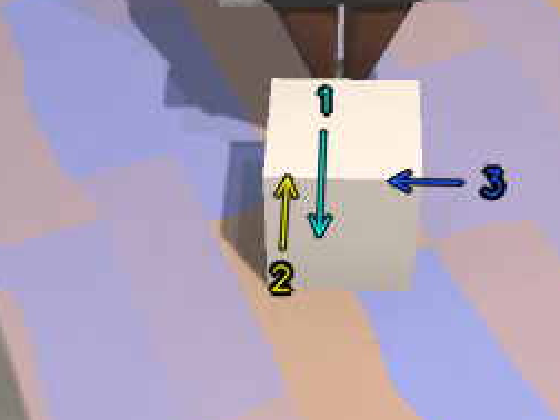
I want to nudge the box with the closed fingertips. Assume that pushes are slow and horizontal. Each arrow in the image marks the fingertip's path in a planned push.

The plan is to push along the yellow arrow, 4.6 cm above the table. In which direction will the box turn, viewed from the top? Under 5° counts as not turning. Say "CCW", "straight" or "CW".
CW
